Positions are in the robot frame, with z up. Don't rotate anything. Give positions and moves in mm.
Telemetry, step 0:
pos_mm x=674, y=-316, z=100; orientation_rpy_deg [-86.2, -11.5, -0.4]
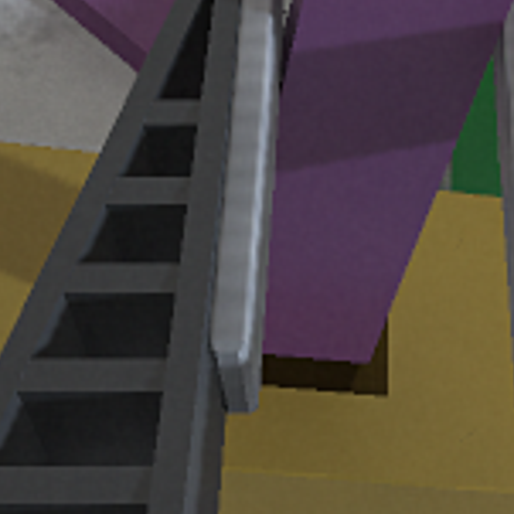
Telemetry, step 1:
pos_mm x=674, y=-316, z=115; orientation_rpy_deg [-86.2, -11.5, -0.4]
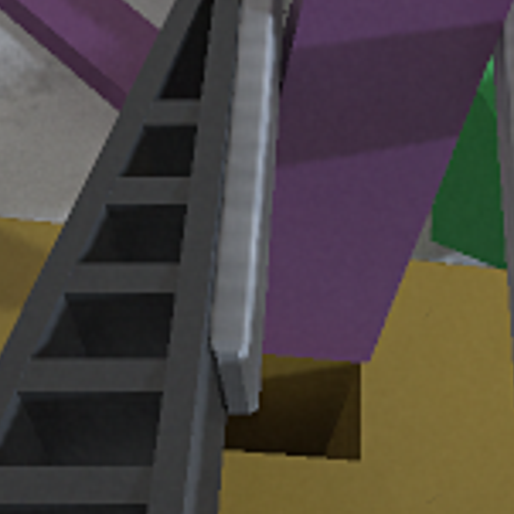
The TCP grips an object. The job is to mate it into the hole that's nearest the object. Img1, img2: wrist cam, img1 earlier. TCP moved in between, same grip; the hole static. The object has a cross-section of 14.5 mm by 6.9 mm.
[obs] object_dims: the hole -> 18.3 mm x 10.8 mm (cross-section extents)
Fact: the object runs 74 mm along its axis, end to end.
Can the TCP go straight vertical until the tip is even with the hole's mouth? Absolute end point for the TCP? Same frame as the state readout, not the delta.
x=674, y=-316, z=98

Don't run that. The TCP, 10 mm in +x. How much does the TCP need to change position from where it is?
x=10, y=0, z=0

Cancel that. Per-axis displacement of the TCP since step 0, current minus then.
x=0, y=0, z=15
